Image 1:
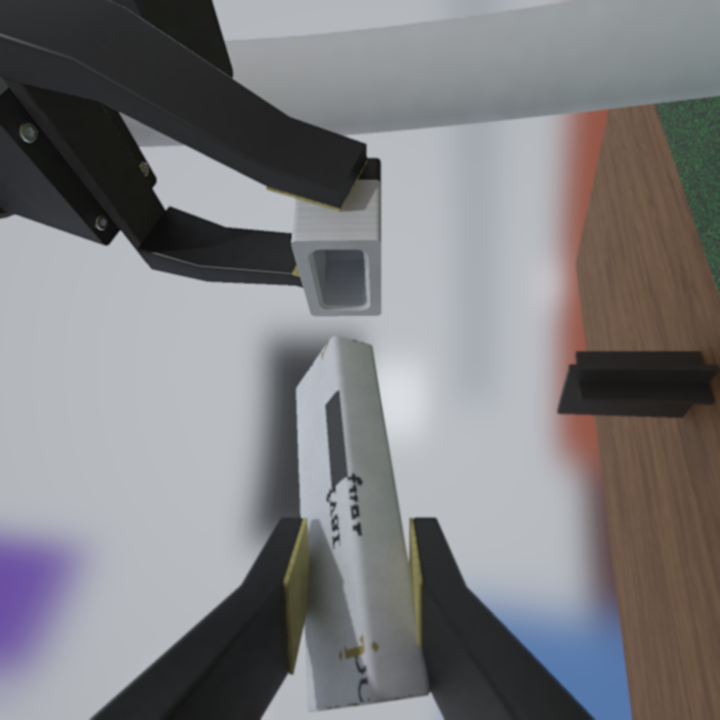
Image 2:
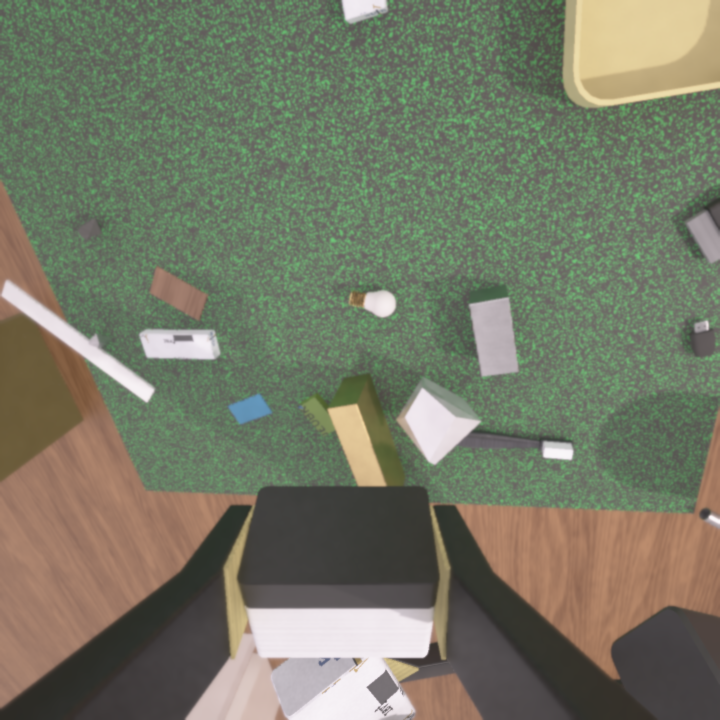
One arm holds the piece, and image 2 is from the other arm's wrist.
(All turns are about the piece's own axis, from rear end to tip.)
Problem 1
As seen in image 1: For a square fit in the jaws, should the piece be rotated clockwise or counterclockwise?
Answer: Counterclockwise

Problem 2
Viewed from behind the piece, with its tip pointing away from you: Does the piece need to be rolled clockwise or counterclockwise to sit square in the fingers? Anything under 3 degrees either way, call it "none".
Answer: Counterclockwise

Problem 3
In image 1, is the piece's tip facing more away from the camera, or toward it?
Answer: Away

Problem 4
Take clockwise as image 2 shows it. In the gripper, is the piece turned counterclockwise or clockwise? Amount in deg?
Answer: Counterclockwise, 30 degrees

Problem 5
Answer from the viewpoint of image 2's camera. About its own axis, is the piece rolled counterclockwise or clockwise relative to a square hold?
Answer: Counterclockwise
